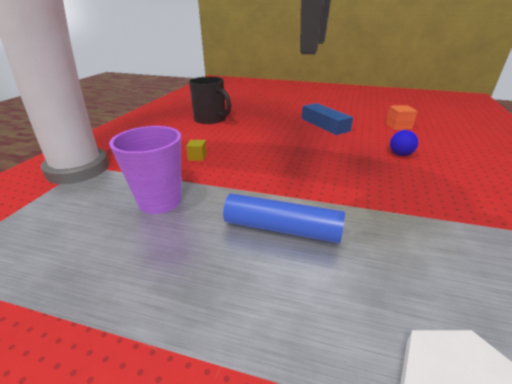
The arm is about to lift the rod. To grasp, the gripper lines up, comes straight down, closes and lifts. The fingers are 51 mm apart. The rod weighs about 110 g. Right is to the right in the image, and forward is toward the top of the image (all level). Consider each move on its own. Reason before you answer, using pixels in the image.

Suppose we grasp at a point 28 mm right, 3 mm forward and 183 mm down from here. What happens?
Open fingertips: (319, 245) and (324, 215)
Their height above the table: 8 mm
Way in: clear.
The fingers overlap it by 26 mm from their tips.
Width at the pads: 34 mm
Once gripped, the pads press on it head-on.
Weight: about 110 g
Center of mass: (282, 217), 45 mm horizontally from the middle of where it's gripped
The pads can hold that.
Answer: It's held firmly, and lifts cleanly.

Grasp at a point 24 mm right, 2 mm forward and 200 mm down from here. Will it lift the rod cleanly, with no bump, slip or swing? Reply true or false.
Open fingertips: (314, 257) and (319, 228)
Their height above the table: -9 mm
Way in: a finger hits the table at (319, 252).
Answer: false
